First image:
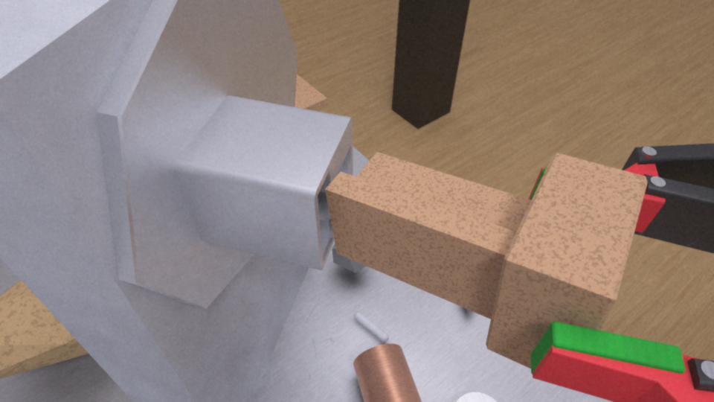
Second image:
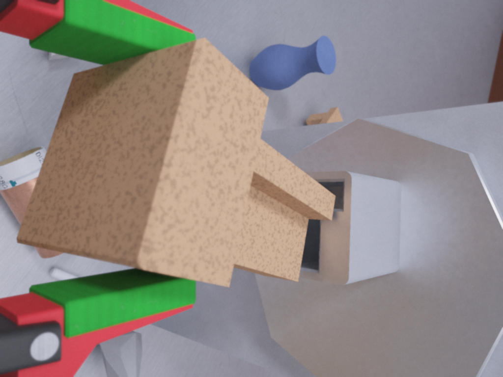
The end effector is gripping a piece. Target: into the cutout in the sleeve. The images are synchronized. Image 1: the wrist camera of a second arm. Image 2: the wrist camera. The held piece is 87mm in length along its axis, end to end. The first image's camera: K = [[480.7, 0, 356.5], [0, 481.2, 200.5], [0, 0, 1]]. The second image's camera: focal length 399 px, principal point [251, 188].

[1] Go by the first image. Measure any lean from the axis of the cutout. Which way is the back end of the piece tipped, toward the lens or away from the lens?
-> Toward the lens

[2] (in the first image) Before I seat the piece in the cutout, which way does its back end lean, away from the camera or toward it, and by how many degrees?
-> Toward the camera, by 14.0 degrees.

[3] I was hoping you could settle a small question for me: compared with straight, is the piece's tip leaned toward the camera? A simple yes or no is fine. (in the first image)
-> No

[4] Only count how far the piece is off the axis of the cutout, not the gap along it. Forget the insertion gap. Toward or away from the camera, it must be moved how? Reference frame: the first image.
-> Toward the camera

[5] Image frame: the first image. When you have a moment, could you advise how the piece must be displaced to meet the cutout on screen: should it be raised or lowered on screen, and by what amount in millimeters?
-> Lowered, 1.9 mm

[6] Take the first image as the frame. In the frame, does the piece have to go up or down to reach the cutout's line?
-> It has to go down in the frame.

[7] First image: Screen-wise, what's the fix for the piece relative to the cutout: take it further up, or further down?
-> Take it further down on the screen.

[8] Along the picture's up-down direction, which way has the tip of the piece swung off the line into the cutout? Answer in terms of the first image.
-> Upward

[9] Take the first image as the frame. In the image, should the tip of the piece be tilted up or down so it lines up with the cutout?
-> down

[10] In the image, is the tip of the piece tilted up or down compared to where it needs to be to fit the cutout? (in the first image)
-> up
